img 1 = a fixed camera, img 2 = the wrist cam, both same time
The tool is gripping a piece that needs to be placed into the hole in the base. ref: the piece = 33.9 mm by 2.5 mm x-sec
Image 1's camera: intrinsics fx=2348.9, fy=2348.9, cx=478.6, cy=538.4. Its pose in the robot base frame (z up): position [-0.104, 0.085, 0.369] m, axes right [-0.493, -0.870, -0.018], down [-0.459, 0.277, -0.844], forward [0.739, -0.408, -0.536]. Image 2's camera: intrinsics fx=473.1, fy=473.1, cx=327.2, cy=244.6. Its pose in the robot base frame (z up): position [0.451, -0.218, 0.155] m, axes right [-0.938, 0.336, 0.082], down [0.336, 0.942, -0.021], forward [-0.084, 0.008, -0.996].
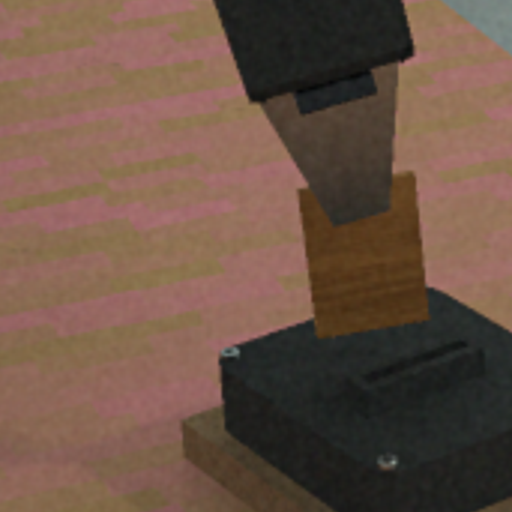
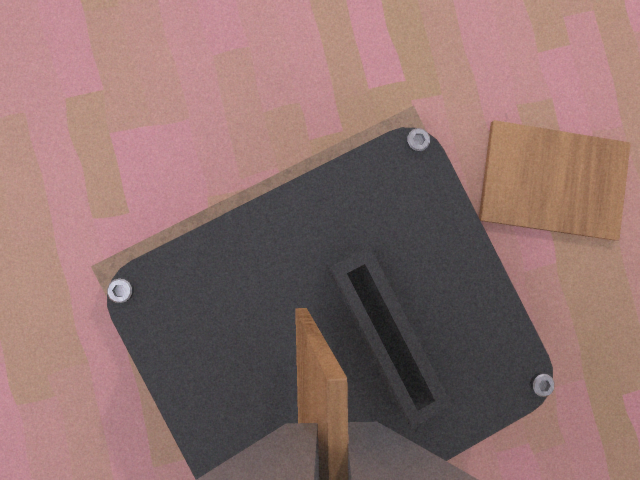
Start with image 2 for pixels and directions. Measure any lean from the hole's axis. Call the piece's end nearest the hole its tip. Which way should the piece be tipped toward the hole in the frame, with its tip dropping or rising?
dropping
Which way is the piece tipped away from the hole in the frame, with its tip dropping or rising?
rising
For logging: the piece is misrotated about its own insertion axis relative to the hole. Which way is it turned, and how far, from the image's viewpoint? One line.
clockwise 25.7 degrees
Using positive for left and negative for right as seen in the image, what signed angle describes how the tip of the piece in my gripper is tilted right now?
3.7°
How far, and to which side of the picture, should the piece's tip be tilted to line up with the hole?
3.7° to the right
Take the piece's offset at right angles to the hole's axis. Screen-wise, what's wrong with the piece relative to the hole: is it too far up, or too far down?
It's too far down on the screen.
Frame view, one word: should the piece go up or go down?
up
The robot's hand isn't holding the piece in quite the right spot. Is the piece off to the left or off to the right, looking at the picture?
It's off to the left.
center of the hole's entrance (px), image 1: (415, 360)
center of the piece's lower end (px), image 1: (373, 327)
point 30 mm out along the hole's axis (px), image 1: (411, 267)
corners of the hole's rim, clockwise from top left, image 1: (359, 376), (459, 339), (469, 345), (368, 382)
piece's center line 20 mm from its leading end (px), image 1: (366, 269)
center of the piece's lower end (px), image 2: (302, 382)
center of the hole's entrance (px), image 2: (391, 337)
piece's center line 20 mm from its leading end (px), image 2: (312, 418)
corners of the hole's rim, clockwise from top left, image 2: (346, 273), (364, 263), (435, 401), (417, 411)
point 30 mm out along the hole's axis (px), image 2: (429, 368)
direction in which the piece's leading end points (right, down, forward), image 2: [-0.15, -0.05, 0.99]
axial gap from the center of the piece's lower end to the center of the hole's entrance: 1.4 mm
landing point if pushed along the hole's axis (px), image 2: (302, 380)
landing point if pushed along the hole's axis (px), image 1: (373, 331)
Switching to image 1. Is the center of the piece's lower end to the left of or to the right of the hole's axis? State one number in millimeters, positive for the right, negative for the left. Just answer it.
-12.0
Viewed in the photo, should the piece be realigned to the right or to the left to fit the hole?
Right
